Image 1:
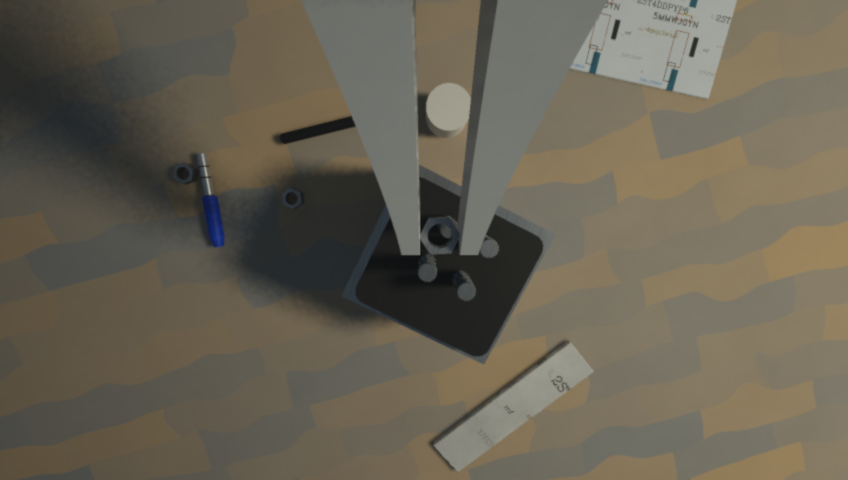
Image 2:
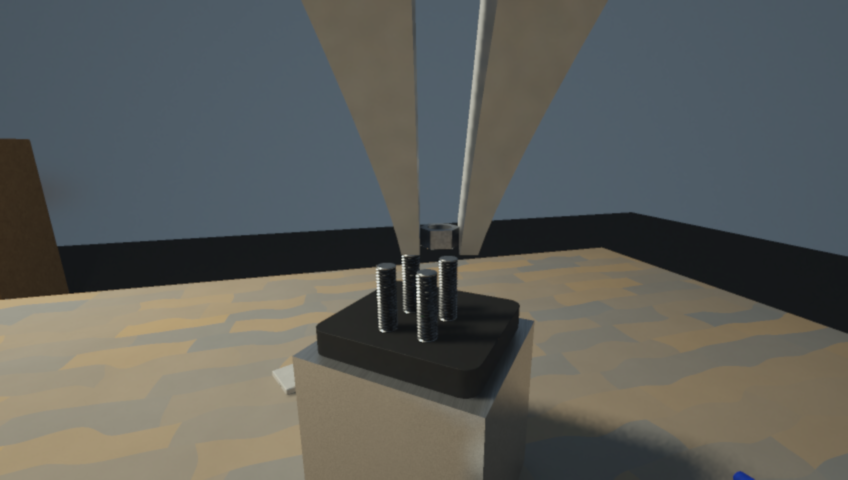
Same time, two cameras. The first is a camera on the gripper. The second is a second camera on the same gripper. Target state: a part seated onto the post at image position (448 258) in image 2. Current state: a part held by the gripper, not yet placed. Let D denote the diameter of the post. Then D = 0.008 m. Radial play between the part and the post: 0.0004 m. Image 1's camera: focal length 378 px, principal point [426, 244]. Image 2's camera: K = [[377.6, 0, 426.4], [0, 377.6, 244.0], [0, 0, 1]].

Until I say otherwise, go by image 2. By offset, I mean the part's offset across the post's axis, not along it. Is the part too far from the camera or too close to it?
Too close to the camera, by 17 mm.
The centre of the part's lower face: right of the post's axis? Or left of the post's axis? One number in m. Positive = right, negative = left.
-0.004
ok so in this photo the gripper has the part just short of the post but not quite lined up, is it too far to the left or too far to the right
too far to the left
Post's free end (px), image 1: [427, 272]
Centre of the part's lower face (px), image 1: [439, 234]
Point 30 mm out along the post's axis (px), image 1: [427, 291]
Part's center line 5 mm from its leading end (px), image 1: [439, 235]
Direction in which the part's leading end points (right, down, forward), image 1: [0.00, -0.13, 0.99]
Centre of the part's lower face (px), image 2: [439, 245]
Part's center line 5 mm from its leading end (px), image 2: [439, 231]
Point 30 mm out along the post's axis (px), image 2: [449, 185]
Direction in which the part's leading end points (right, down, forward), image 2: [0.00, 0.97, 0.25]
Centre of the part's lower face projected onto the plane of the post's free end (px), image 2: [439, 271]
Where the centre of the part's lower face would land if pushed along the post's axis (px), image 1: [438, 231]
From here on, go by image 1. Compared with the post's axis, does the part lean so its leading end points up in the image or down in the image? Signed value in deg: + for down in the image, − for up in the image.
0
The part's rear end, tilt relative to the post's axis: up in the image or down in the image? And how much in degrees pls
0°
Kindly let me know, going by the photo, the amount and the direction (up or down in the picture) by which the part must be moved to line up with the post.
Down, 17 mm
